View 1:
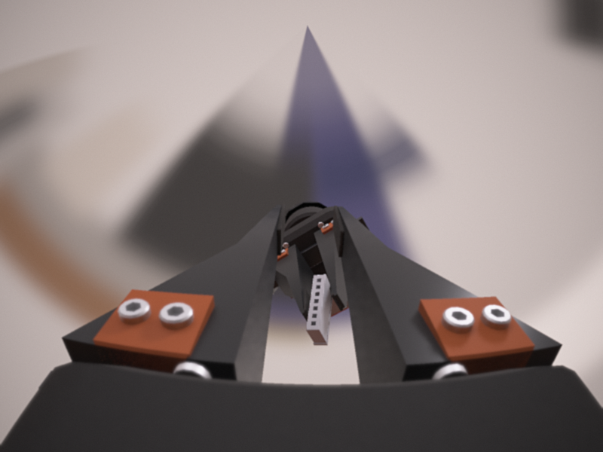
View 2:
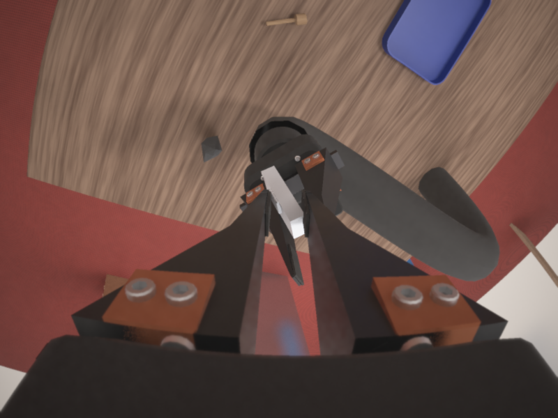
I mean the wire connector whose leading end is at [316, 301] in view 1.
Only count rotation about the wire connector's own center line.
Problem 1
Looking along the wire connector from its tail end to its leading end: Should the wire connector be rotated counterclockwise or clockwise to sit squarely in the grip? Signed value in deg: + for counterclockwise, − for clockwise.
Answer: -26

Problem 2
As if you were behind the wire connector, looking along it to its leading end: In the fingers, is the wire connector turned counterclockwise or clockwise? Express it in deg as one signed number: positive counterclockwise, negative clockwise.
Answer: 26

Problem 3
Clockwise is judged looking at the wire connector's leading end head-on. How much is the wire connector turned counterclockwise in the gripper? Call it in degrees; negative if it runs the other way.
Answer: -26

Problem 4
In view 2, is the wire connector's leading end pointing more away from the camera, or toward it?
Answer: away
